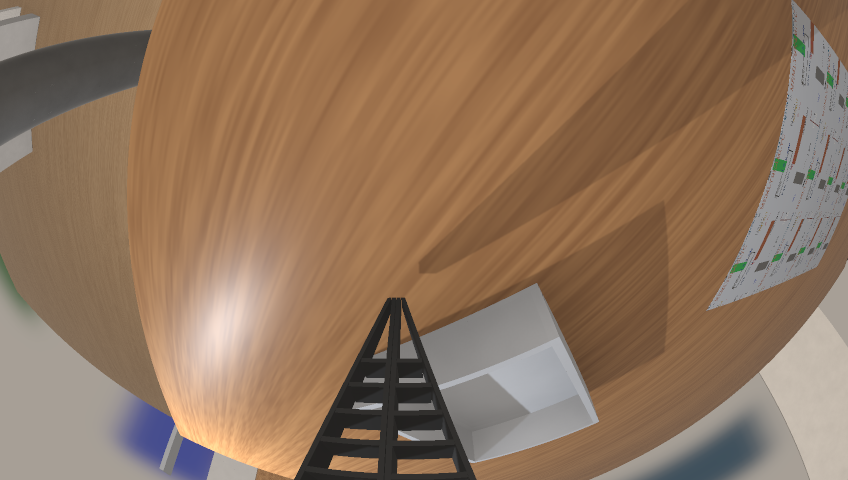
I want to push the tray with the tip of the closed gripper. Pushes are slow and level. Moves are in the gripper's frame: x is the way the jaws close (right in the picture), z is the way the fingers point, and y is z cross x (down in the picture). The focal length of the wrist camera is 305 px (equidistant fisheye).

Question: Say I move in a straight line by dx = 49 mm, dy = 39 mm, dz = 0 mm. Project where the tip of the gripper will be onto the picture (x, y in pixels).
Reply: [505, 355]

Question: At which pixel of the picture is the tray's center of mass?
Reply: [496, 396]

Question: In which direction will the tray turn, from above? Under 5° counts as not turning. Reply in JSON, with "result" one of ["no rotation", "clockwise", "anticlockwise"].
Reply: {"result": "clockwise"}

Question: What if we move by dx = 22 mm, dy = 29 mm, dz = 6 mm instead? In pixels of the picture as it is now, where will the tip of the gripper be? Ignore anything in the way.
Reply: [450, 336]
